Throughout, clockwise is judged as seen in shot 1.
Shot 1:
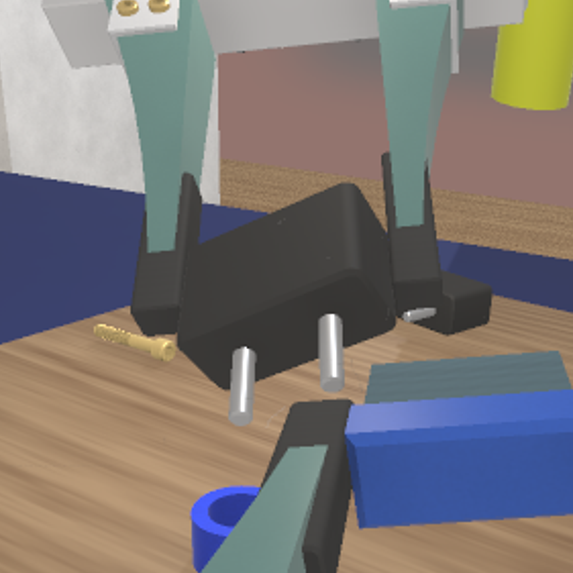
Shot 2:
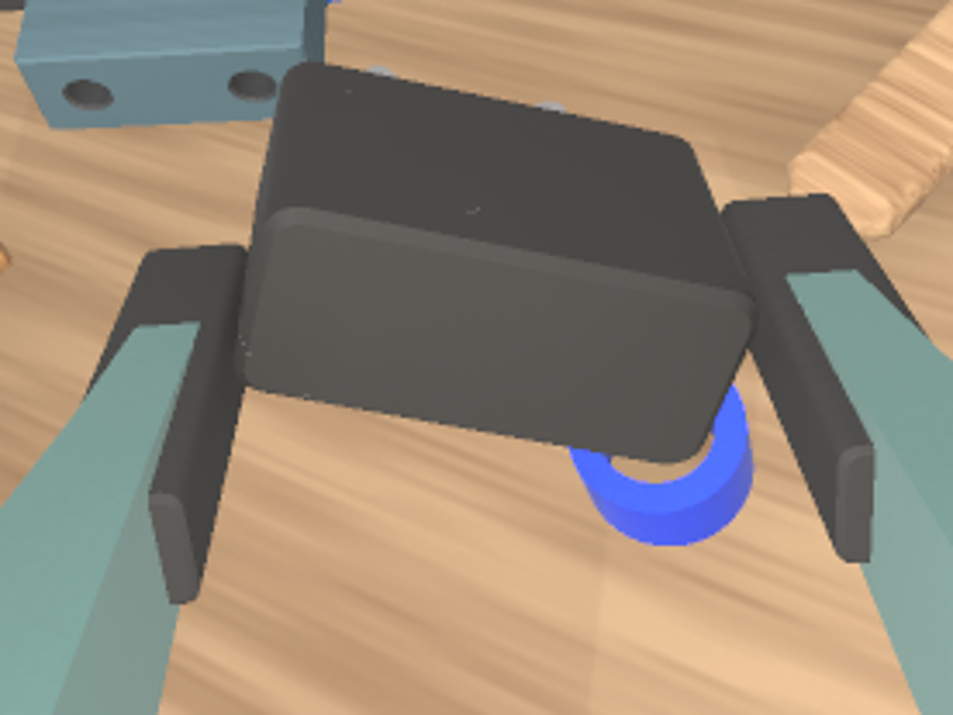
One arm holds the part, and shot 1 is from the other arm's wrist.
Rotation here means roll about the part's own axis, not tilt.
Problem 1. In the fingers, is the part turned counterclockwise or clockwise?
Counterclockwise
